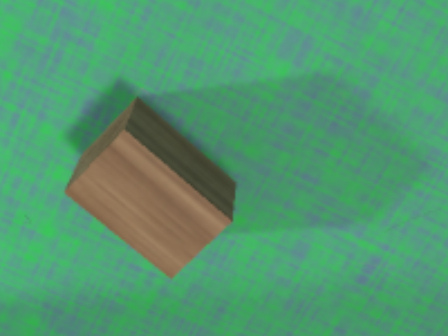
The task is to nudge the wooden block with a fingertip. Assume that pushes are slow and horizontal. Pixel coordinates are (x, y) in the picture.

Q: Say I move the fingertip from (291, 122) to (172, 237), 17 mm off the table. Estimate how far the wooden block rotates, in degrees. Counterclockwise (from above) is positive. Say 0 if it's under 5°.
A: -53
